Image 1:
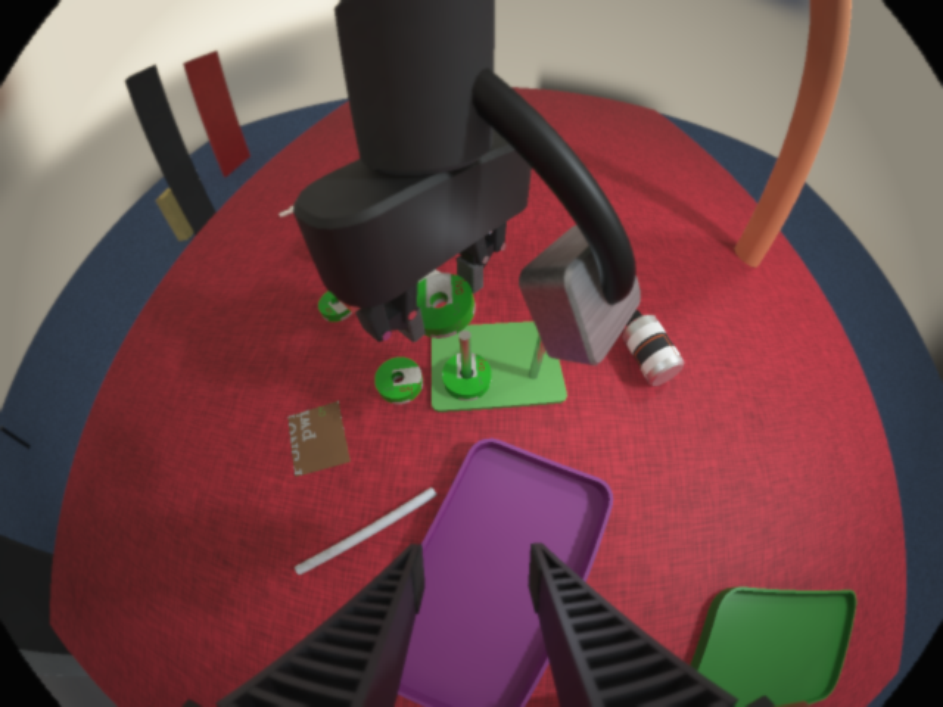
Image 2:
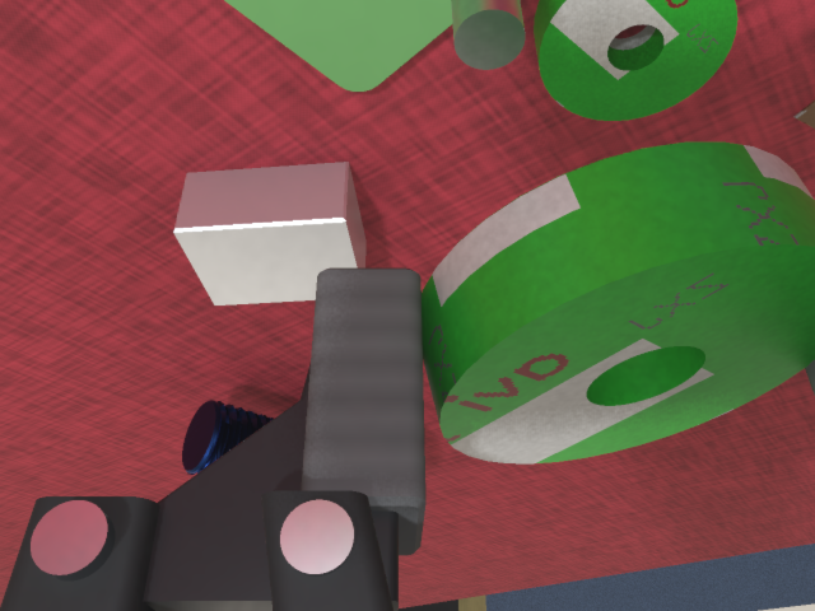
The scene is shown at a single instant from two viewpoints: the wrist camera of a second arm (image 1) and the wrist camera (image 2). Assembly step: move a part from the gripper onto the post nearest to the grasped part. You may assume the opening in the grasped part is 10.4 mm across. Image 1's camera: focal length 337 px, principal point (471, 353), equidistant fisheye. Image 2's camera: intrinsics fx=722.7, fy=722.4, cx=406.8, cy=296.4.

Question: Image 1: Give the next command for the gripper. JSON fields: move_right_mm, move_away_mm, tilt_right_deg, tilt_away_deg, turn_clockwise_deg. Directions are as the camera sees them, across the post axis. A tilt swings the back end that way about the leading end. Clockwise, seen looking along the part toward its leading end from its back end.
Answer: {"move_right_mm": 11.5, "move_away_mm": 1.5, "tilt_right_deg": 9, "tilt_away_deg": 8, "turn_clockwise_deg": 0}
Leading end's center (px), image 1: (442, 309)
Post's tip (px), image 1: (464, 335)
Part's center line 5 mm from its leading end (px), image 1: (440, 304)
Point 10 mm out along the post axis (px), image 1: (464, 324)
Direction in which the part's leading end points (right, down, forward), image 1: [0.15, 0.43, 0.89]
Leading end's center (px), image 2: (604, 283)
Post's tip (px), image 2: (489, 40)
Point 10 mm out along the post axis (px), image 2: (496, 105)
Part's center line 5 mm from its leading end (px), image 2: (624, 329)
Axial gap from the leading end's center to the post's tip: 27 mm
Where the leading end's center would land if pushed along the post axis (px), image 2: (566, 91)
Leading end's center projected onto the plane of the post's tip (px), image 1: (446, 338)
